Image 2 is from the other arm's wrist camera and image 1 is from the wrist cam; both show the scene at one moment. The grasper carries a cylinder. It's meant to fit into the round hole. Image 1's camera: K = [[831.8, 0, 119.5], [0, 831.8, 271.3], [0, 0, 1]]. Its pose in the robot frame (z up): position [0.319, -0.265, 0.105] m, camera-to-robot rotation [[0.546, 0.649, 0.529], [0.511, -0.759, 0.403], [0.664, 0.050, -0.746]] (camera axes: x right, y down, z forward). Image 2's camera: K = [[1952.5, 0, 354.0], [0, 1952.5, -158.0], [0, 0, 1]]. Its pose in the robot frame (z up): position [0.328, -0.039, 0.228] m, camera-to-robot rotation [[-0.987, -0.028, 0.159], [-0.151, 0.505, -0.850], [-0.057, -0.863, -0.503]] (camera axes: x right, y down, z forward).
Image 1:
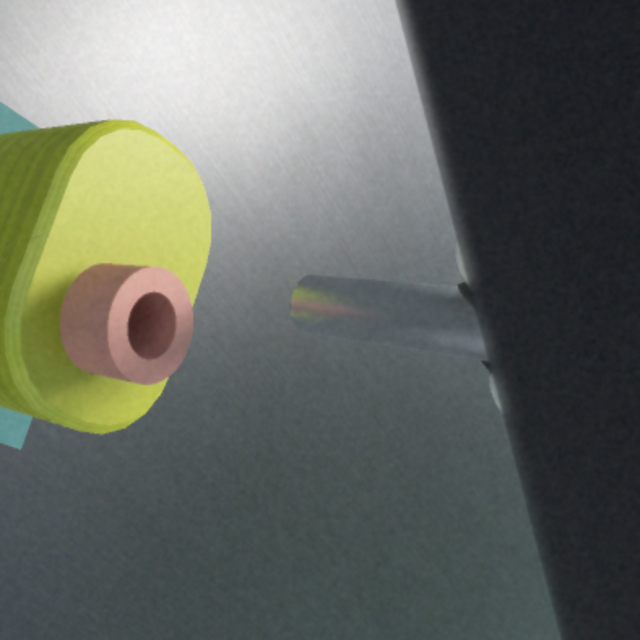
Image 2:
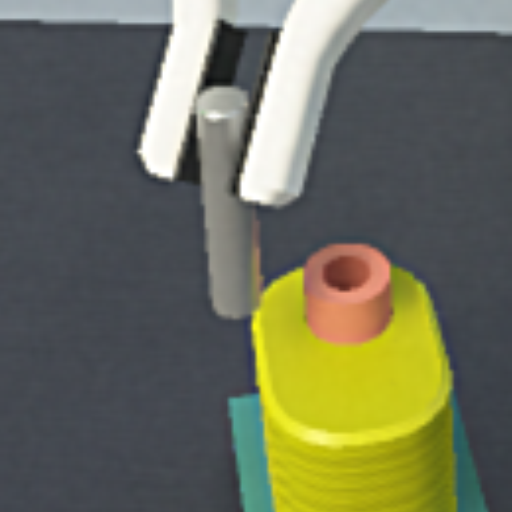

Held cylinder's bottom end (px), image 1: (307, 303)
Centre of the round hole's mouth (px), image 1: (152, 325)
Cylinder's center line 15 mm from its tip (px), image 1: (435, 318)
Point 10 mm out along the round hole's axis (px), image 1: (228, 336)
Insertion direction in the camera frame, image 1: [-0.66, -0.05, 0.75]
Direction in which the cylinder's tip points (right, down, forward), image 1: [-0.63, -0.07, 0.77]
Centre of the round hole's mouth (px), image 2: (346, 273)
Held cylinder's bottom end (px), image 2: (237, 302)
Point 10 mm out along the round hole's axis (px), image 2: (341, 216)
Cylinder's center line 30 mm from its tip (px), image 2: (222, 113)
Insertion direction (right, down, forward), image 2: [0.06, 0.86, 0.50]
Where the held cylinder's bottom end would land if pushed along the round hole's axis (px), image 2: (241, 336)
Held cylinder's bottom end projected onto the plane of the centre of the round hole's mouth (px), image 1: (263, 299)
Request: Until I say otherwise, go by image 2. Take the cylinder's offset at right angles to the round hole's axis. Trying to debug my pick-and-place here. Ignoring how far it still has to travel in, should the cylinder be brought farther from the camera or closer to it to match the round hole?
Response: Farther
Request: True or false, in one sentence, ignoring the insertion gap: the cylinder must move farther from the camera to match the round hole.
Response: True, it must move farther from the camera.
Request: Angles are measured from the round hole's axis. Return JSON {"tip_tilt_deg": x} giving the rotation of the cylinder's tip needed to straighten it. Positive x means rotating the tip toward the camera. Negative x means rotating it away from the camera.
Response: {"tip_tilt_deg": -1.8}
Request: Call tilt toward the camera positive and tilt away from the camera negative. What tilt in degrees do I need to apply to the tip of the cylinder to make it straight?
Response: -1.8°
